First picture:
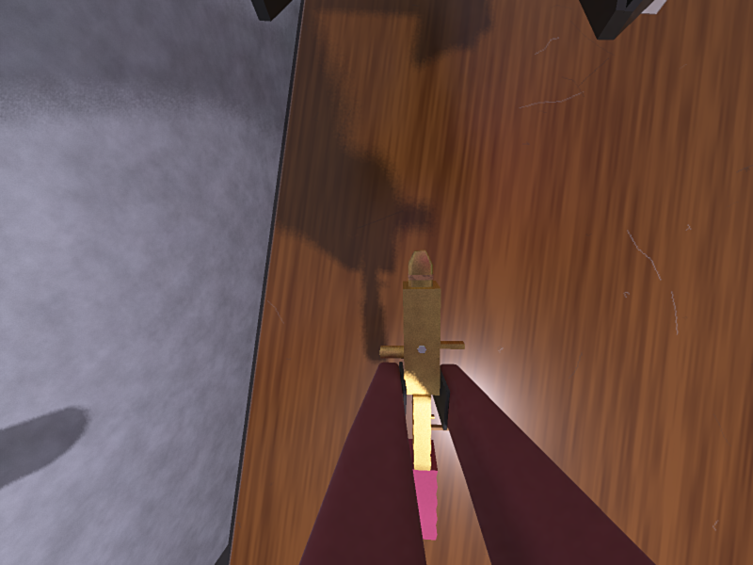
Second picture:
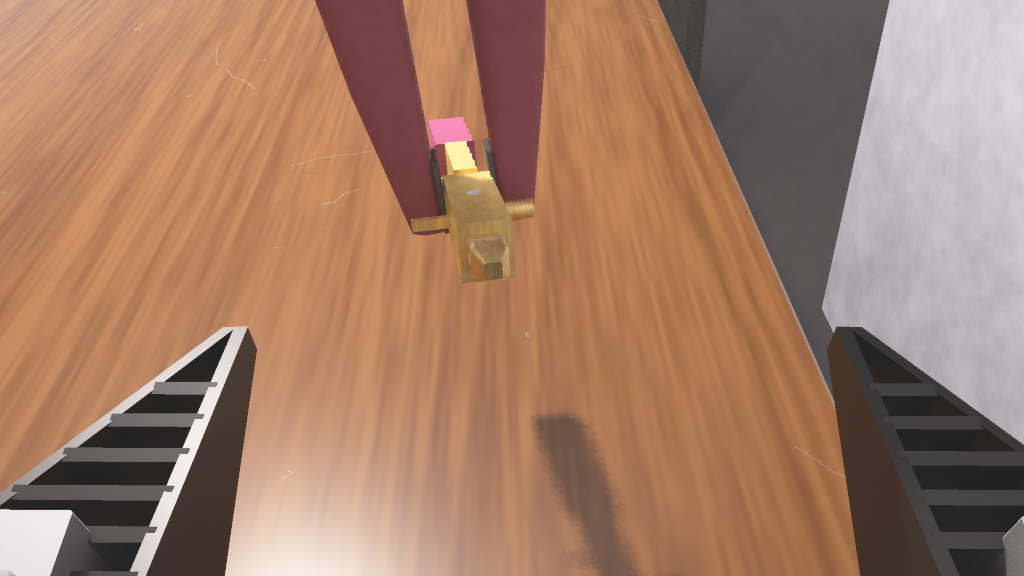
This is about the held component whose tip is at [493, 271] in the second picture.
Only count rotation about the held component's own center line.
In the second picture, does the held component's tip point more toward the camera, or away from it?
Toward
